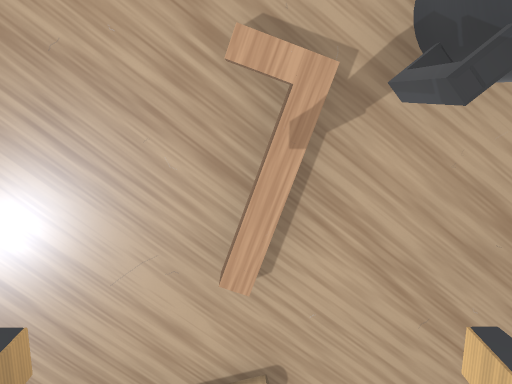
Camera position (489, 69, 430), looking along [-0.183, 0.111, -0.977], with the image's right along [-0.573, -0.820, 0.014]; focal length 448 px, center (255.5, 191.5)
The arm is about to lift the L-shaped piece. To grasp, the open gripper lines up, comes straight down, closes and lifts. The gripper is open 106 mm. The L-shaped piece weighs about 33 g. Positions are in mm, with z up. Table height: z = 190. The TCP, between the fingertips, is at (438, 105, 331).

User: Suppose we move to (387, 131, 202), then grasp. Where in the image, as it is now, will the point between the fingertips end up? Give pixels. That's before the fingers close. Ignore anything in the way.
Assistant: (264, 313)

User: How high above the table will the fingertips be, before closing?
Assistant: 12 mm

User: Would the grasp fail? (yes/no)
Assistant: yes
